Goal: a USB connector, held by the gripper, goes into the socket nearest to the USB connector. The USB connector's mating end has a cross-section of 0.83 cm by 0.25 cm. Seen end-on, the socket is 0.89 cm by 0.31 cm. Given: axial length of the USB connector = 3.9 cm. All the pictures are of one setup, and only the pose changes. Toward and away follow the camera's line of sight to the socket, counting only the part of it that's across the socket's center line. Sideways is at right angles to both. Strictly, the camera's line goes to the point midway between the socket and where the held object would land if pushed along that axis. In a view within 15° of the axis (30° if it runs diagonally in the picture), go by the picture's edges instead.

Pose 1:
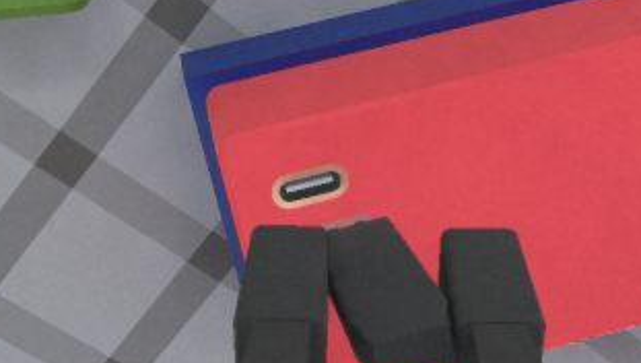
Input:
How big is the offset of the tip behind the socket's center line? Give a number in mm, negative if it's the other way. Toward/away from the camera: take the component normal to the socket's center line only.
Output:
4
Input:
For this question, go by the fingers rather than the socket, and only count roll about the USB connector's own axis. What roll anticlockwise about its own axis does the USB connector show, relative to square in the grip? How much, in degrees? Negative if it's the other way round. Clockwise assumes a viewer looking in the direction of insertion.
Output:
13
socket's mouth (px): [310, 186]
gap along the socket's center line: 8 mm

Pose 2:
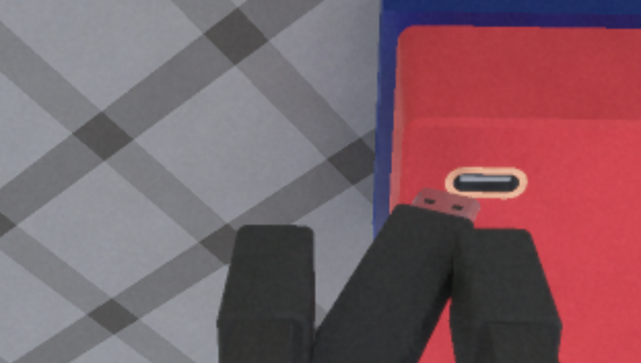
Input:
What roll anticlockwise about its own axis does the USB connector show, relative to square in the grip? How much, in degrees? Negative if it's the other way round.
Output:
-1
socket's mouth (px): [486, 182]
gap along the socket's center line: 3 mm

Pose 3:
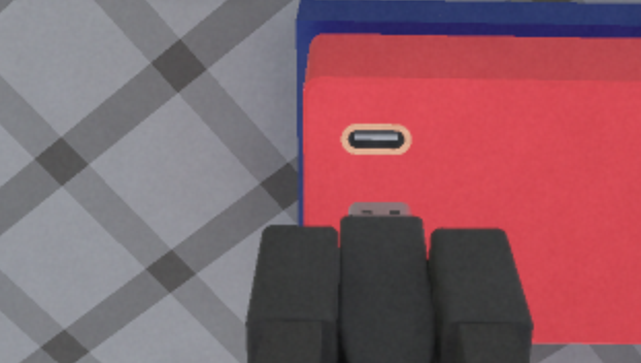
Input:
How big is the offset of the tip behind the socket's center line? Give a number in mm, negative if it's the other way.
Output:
0
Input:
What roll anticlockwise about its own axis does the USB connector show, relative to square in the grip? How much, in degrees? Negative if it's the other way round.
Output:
0
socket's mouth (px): [376, 139]
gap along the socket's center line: 26 mm

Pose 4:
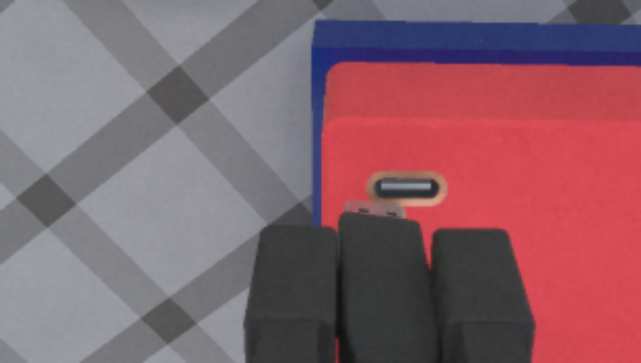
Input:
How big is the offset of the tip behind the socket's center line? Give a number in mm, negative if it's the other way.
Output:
2
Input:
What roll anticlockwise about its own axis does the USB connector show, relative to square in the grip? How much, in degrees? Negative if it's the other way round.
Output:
-8
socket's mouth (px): [406, 188]
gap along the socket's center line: 2 mm

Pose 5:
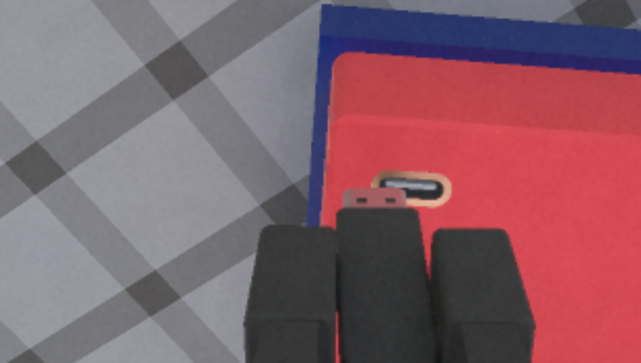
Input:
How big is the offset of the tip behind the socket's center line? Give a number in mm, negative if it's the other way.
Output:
-1
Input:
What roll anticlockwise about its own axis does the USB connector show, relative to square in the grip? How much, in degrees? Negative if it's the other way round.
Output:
0
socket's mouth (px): [411, 188]
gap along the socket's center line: 3 mm

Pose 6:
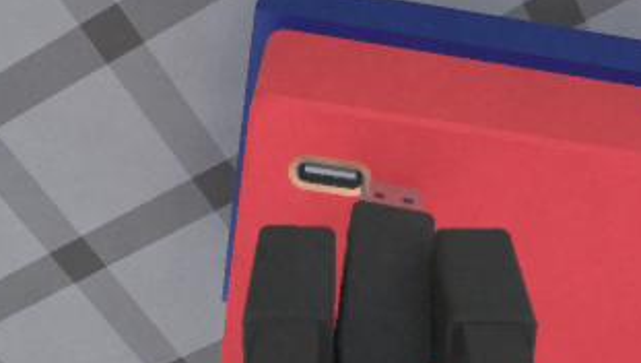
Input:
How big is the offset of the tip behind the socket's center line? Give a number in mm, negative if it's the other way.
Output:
2
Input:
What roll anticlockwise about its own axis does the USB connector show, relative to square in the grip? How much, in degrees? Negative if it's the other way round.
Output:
-9
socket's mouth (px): [330, 175]
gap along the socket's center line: 0 mm

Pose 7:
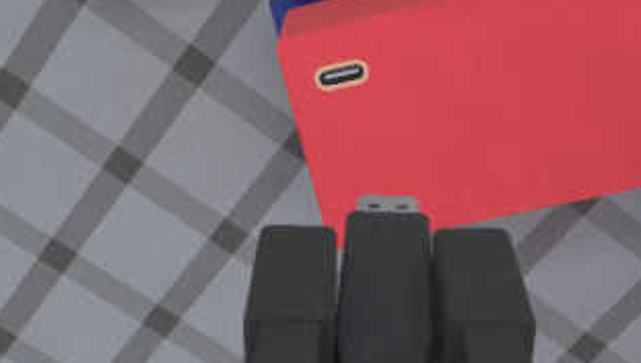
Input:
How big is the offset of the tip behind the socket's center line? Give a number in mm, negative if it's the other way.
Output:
-3
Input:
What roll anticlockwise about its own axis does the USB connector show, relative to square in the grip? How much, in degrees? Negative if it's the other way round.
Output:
0
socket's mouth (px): [341, 75]
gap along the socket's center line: 70 mm

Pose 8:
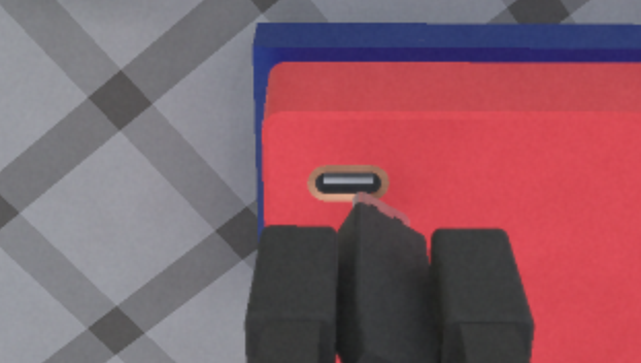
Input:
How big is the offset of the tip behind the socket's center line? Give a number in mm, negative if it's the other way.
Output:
3
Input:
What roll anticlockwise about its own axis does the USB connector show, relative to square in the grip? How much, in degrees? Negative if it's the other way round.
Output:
-30
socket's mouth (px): [348, 183]
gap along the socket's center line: 3 mm
